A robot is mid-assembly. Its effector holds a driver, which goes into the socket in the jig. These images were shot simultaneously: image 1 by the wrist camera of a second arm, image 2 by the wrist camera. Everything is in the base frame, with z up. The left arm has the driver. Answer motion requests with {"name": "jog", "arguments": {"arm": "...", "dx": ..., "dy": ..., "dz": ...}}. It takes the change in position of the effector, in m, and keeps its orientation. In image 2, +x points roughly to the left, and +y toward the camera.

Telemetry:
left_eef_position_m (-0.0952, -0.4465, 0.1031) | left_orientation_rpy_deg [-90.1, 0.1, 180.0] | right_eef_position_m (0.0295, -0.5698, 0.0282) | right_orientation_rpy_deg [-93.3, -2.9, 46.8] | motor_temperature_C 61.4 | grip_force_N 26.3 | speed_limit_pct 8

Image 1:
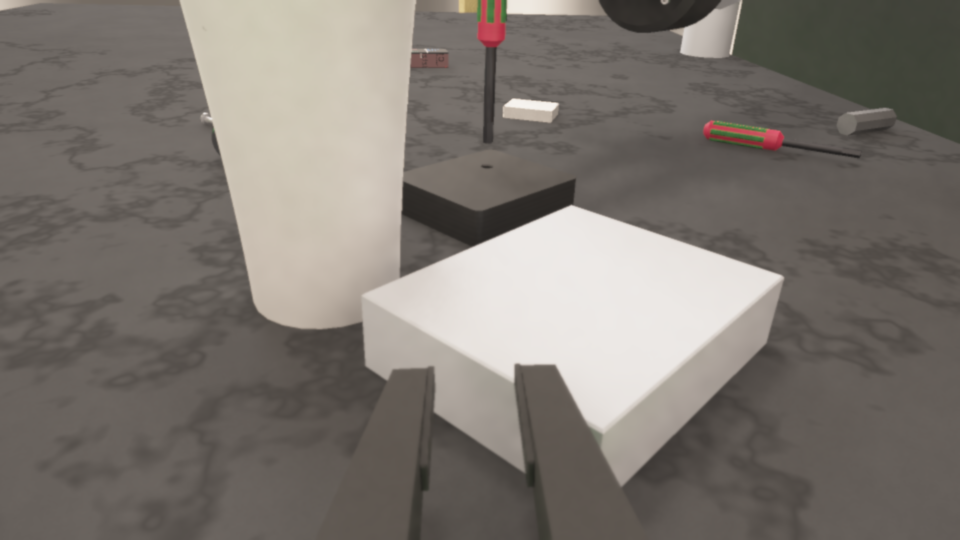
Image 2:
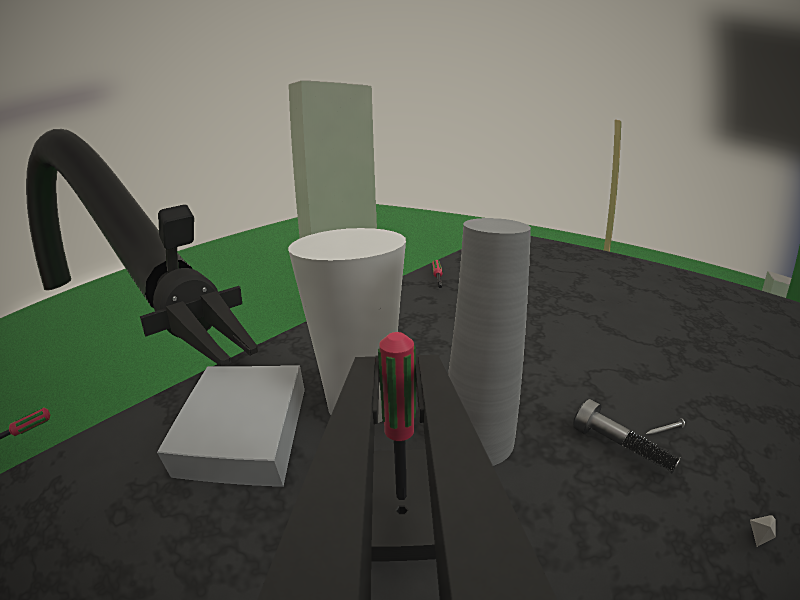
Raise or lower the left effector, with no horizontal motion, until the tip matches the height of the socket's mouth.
{"name": "jog", "arguments": {"arm": "left", "dx": 0.0000, "dy": 0.0000, "dz": -0.0115}}

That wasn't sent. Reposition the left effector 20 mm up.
{"name": "jog", "arguments": {"arm": "left", "dx": 0.0000, "dy": 0.0000, "dz": 0.0200}}

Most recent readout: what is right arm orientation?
[-93.3, -2.9, 46.8]
